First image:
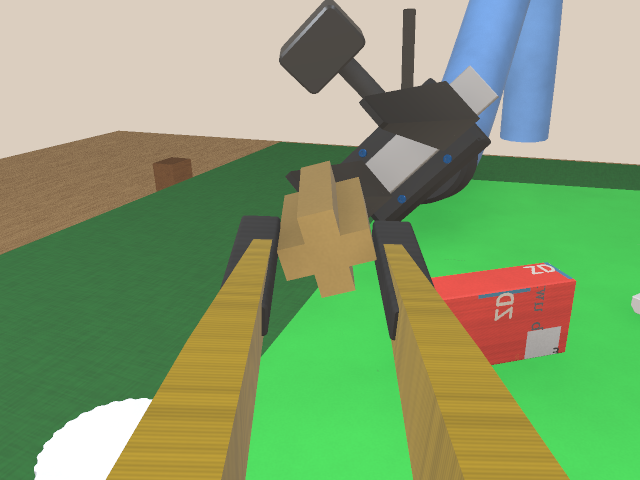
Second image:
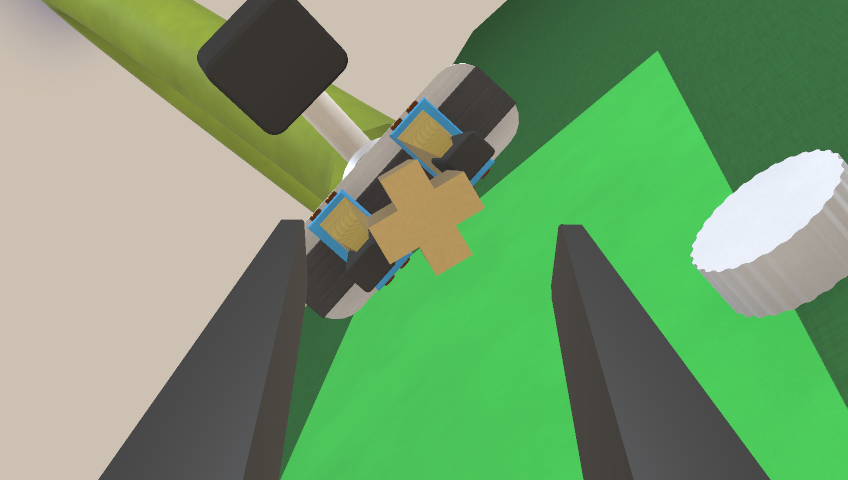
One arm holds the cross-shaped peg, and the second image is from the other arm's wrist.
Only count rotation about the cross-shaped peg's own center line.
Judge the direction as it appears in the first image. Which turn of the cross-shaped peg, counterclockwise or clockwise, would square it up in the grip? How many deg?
17 degrees clockwise
